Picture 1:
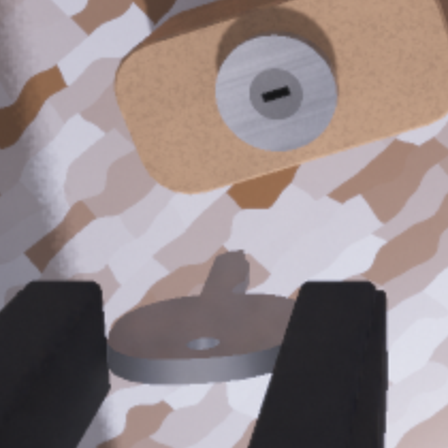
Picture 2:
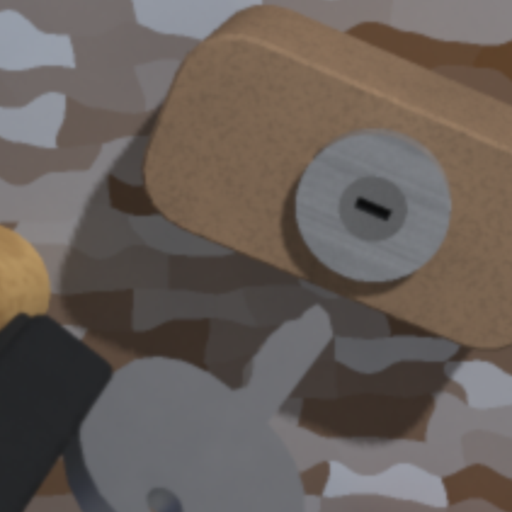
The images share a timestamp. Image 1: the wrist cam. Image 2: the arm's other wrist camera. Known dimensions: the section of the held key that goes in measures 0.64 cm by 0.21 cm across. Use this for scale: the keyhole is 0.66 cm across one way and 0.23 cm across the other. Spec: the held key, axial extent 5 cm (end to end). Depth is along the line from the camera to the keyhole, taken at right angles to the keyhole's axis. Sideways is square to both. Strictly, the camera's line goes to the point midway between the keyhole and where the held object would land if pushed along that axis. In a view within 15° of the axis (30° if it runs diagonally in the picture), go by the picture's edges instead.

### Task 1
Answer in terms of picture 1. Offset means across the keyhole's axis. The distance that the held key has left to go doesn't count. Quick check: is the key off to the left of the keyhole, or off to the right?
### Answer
It's off to the right.

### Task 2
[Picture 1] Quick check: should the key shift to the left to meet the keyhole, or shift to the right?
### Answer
It should shift to the left.

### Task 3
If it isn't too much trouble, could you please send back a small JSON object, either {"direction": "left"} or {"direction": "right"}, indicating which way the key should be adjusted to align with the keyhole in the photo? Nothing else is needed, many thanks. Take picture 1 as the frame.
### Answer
{"direction": "left"}

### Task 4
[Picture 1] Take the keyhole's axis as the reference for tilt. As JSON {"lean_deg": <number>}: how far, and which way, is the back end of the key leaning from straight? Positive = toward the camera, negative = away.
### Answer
{"lean_deg": 13}

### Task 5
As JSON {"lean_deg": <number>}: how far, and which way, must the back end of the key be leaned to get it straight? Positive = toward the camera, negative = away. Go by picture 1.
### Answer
{"lean_deg": -13}

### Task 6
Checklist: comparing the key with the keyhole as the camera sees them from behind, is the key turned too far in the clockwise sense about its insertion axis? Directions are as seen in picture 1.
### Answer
Yes

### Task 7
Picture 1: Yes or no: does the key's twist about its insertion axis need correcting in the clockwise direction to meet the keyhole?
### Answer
No

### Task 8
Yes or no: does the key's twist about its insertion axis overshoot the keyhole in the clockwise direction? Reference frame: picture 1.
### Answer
Yes

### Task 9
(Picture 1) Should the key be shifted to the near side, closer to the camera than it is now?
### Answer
Yes

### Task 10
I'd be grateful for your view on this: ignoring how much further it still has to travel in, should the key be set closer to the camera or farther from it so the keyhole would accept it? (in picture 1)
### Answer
closer

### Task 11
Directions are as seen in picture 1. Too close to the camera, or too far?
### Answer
Too far.
